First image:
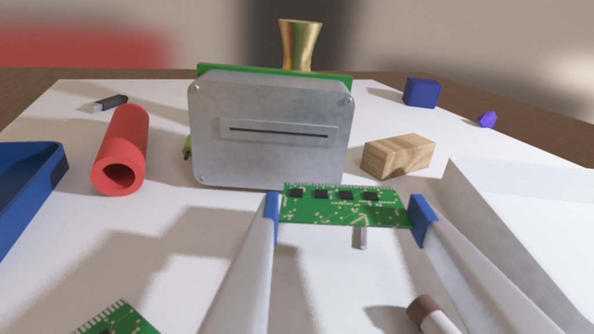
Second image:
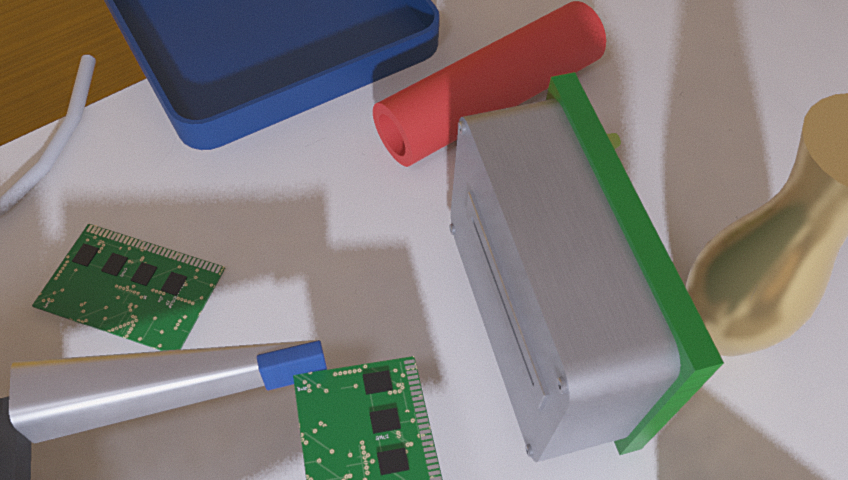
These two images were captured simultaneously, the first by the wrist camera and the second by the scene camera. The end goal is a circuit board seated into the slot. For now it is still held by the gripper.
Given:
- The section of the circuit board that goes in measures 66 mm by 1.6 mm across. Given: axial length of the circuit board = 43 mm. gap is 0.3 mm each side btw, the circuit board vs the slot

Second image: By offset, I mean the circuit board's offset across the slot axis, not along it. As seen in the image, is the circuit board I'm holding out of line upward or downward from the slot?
downward
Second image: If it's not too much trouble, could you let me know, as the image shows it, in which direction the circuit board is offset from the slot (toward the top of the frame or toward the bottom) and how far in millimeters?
Toward the bottom of the frame, 42.7 mm
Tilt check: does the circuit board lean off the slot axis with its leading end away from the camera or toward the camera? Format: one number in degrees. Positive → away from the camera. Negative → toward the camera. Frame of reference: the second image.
3
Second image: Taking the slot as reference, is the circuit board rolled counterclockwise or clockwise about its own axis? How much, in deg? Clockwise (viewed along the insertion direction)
counterclockwise, 4°
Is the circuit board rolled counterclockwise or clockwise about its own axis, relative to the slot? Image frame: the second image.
counterclockwise
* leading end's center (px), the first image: (338, 185)
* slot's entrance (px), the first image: (278, 132)
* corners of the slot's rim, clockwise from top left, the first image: (229, 127), (327, 134), (326, 138), (230, 130)
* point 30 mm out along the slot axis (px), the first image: (276, 151)
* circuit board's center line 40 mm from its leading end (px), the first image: (345, 221)
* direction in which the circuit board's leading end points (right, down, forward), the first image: [0.05, -0.40, 0.92]
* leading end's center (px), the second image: (434, 445)
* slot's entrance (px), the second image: (500, 295)
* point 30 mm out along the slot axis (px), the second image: (416, 316)
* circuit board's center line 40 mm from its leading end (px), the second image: (313, 468)
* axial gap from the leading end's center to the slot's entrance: 34.0 mm
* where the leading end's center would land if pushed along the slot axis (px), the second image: (531, 419)
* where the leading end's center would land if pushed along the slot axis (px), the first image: (332, 160)
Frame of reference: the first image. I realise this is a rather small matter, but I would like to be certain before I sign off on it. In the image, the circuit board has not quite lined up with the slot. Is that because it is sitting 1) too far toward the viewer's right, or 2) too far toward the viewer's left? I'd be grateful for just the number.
1
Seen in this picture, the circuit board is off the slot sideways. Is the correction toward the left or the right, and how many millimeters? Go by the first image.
Toward the left, 35.2 mm
